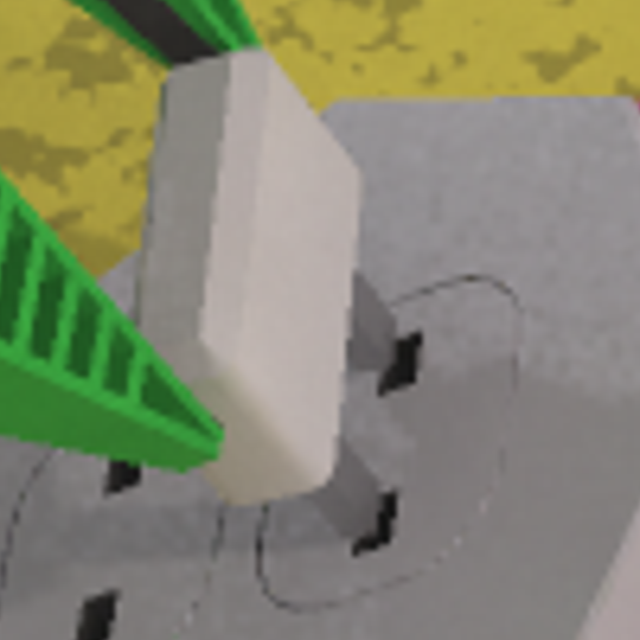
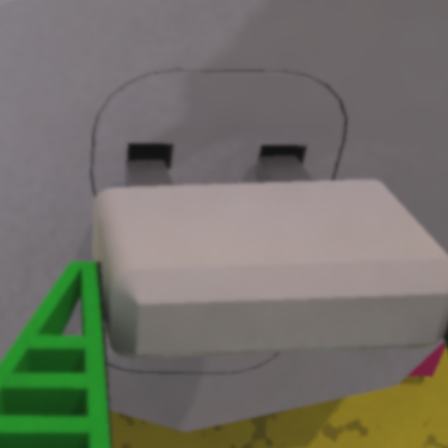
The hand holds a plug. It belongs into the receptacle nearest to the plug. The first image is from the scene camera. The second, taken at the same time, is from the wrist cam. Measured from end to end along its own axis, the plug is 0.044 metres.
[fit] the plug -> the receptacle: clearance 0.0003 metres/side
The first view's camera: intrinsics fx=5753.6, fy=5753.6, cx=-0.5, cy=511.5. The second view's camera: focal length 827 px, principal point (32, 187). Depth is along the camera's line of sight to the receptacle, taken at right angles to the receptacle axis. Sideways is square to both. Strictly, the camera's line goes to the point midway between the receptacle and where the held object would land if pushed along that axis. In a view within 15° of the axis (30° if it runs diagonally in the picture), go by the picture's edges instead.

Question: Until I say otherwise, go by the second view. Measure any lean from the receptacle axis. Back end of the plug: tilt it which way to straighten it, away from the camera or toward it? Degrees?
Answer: Away from the camera, 9°

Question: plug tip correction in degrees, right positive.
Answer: 7

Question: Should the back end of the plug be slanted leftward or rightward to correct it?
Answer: It should be slanted leftward.

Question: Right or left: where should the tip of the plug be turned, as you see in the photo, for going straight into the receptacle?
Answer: right

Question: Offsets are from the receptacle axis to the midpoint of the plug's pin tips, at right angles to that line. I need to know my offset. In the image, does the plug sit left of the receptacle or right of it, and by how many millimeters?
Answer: Left of it, 1.4 mm

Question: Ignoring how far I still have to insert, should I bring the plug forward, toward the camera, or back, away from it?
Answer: I should bring it forward.

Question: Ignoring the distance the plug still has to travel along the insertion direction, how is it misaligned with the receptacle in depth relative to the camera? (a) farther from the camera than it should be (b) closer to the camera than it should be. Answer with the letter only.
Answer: a

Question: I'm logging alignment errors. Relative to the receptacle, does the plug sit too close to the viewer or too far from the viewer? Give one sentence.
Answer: It sits too far from the viewer.
